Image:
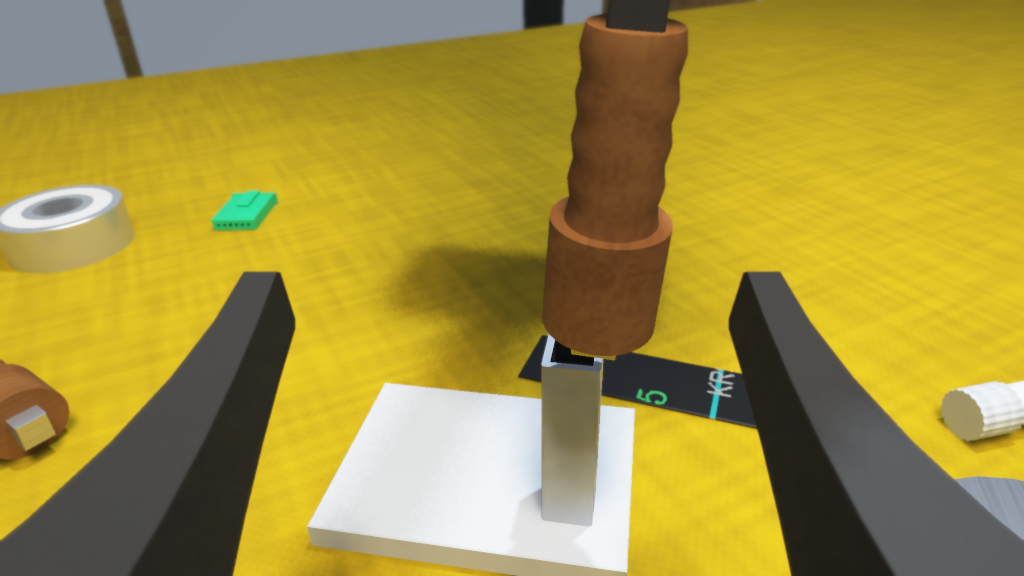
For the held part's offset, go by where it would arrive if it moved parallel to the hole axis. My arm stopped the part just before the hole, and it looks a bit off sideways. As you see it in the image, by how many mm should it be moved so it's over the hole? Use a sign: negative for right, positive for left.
+4 mm
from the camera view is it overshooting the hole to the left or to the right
to the right
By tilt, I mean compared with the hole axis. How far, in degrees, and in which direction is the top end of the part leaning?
4° to the right
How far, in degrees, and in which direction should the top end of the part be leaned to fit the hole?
4° to the left
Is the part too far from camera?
No
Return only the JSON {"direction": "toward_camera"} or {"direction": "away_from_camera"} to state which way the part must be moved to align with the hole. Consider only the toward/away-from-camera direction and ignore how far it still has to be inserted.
{"direction": "away_from_camera"}
